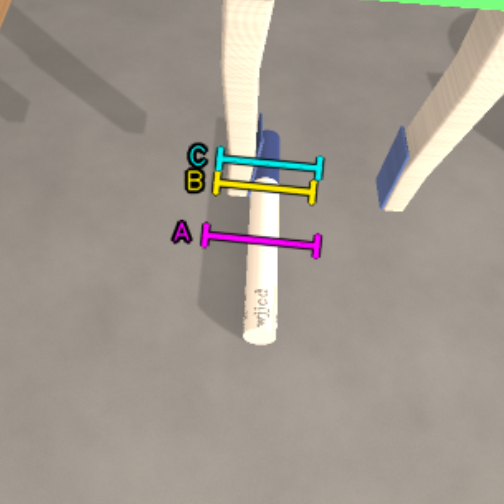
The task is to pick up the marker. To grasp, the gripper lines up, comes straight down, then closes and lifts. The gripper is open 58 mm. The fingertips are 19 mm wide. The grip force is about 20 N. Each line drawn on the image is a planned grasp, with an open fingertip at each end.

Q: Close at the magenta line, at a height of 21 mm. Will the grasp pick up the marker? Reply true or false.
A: false
